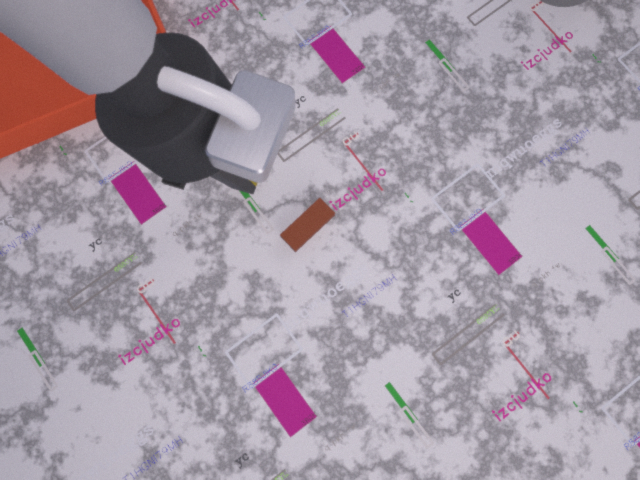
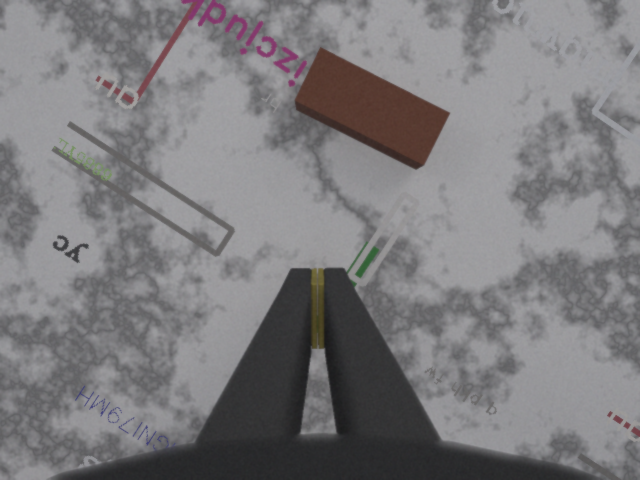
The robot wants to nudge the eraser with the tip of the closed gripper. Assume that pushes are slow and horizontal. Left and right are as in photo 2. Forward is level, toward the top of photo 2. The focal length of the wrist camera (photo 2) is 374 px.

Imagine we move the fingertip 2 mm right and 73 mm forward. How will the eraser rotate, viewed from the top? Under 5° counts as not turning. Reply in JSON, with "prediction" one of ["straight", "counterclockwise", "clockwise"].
{"prediction": "clockwise"}
